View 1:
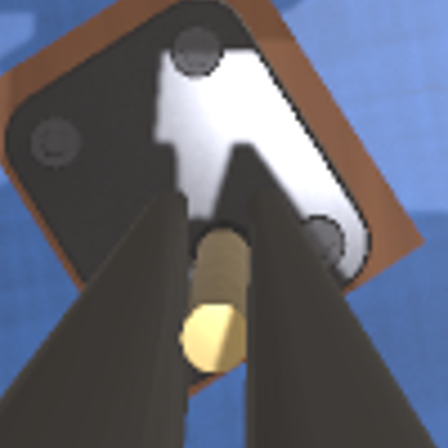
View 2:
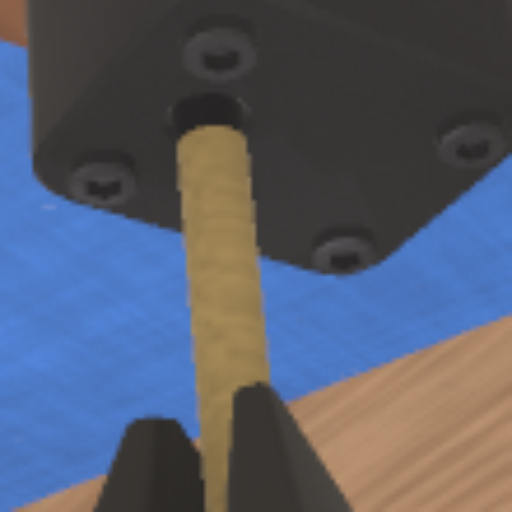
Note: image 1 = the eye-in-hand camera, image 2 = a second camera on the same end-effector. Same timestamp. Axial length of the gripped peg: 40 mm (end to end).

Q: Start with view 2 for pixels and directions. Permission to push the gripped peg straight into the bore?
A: Yes. It's lined up and straight, so push it straight in.
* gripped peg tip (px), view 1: (222,256)
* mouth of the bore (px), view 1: (224,253)
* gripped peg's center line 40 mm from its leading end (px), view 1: (216,338)
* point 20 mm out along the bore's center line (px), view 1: (221,288)
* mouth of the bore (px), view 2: (207,122)
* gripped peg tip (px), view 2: (212,147)
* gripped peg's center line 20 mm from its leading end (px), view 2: (233,378)
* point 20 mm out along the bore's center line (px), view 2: (228,350)
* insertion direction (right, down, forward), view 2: [-0.09, -0.90, 0.42]
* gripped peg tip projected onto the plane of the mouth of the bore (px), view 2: (209,123)
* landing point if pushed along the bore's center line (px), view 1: (223,252)
